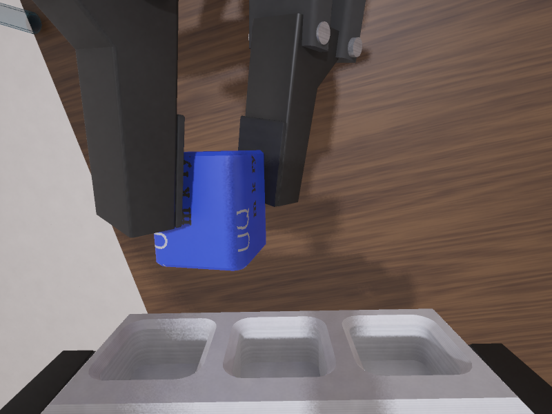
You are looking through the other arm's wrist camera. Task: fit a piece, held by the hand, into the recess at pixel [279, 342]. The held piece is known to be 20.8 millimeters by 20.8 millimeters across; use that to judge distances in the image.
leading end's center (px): (215, 254)
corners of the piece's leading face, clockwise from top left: (156, 265), (196, 241), (265, 244), (241, 271)
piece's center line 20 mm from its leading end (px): (211, 169)
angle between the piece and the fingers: 9.7 degrees
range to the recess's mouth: 8.9 cm
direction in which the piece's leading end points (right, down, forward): [0.02, 0.98, 0.18]
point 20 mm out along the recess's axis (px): (277, 265)
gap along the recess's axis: 23 mm
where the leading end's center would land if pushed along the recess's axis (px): (220, 343)
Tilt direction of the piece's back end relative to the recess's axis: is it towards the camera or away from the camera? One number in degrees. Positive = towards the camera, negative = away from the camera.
0.0
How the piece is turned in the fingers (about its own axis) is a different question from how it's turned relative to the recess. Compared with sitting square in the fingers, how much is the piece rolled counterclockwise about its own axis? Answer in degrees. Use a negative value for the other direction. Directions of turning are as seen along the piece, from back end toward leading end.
29.3
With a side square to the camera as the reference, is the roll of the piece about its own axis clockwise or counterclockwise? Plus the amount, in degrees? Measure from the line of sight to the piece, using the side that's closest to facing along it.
clockwise, 23.6 degrees
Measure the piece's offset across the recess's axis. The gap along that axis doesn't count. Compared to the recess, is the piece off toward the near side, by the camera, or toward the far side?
Toward the far side, 2 mm.
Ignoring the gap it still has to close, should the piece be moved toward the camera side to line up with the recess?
Yes
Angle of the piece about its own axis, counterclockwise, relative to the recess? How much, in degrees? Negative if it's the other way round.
-12.3
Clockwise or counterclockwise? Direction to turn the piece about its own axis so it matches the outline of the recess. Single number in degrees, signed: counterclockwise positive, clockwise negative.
12.3
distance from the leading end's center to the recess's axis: 15 mm
